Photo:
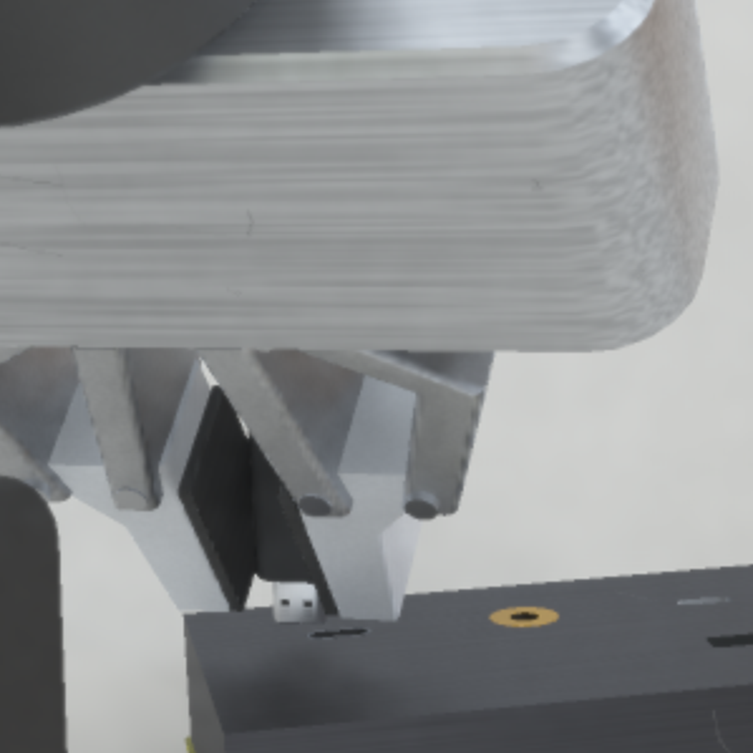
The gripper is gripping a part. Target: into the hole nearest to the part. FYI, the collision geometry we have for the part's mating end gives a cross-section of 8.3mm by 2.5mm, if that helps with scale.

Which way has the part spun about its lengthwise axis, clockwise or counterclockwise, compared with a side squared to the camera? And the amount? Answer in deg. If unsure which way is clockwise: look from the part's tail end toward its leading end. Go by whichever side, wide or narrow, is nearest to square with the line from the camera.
clockwise, 20°
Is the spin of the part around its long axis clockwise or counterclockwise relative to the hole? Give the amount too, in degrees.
clockwise, 28°
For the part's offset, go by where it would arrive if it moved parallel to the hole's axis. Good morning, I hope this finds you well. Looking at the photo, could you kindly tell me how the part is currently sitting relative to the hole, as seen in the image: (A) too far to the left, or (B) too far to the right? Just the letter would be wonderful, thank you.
A
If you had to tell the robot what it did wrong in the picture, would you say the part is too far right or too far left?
I'd say it's too far left.
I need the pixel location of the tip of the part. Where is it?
(300, 621)
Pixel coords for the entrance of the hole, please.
(338, 633)
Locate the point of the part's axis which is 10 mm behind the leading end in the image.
(296, 558)
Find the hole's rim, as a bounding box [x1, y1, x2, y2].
[310, 629, 367, 637]
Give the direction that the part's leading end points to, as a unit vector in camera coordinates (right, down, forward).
[0.04, 0.97, 0.23]
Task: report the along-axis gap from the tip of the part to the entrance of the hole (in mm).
3.1 mm
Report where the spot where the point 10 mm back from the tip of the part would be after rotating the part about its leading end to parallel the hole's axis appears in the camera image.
(296, 558)
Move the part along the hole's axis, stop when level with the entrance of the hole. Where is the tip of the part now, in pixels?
(301, 641)
